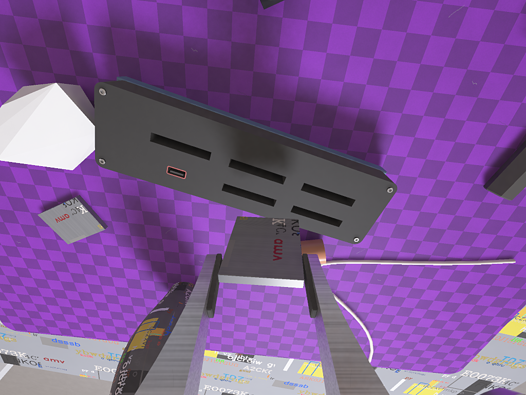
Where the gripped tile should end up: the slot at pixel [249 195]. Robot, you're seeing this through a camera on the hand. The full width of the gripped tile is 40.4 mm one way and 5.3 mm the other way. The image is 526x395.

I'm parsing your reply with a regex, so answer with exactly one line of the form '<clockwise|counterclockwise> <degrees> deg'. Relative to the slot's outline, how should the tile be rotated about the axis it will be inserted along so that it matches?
clockwise 19 deg
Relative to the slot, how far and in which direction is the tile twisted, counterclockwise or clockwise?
It's twisted 19° counterclockwise.
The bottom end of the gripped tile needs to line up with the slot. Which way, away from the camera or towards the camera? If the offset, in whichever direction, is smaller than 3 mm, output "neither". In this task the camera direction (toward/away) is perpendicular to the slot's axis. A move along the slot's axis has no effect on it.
Towards
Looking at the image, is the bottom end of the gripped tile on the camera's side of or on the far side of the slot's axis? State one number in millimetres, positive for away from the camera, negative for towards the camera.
3.6
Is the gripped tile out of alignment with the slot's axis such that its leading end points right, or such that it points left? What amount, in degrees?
Right, 3 degrees
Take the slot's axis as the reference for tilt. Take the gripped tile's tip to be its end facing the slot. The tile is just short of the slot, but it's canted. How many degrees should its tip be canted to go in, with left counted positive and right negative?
+3°
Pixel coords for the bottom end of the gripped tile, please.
(267, 220)
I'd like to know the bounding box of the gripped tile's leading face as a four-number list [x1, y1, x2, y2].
[237, 216, 298, 225]
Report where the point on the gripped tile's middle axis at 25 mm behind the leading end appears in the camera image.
(264, 245)
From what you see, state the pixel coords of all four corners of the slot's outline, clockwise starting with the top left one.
(223, 183), (276, 200), (273, 206), (221, 190)
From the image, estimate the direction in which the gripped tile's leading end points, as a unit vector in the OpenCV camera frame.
[0.08, -0.46, 0.88]
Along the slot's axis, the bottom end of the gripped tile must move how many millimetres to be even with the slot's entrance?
25.8 mm
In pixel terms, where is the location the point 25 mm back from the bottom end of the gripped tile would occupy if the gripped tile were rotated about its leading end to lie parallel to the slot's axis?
(266, 245)
